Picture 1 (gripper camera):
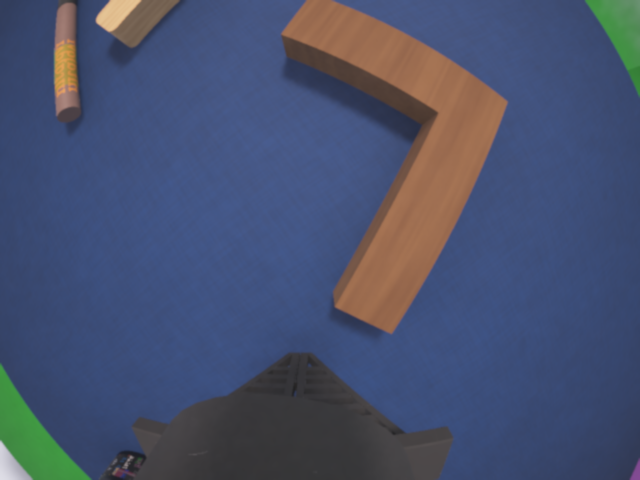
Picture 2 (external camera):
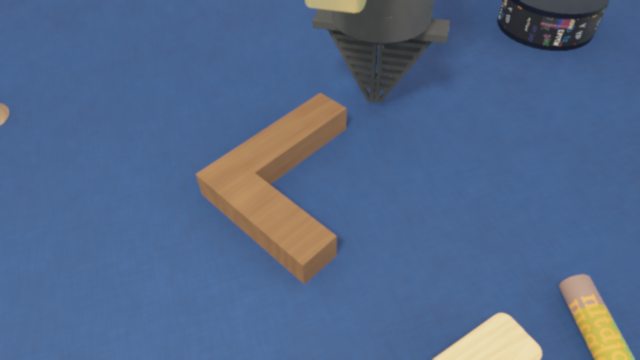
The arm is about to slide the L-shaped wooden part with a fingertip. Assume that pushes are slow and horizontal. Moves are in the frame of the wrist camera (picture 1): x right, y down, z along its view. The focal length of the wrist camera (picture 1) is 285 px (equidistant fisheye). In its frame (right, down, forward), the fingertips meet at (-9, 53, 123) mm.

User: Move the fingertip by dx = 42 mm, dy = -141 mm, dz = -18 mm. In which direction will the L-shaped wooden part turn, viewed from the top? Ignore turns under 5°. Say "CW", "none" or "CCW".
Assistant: CW

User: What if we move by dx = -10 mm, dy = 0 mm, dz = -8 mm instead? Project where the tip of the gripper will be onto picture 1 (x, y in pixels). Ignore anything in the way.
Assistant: (275, 363)

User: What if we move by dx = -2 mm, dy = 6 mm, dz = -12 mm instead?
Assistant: (293, 378)

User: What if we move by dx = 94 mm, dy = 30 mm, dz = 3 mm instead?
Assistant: (474, 391)
